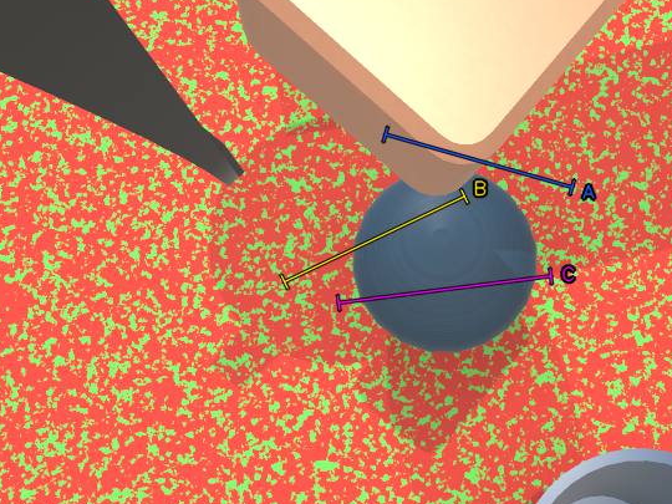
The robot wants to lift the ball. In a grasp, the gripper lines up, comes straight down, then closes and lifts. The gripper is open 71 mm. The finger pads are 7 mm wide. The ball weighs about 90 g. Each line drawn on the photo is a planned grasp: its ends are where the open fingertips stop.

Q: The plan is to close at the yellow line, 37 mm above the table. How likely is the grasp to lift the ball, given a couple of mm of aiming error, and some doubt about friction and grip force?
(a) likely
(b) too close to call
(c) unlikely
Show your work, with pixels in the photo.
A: Open fingertips: (284, 281) and (464, 196)
Way in: a finger hits the ball at (468, 185).
Answer: c
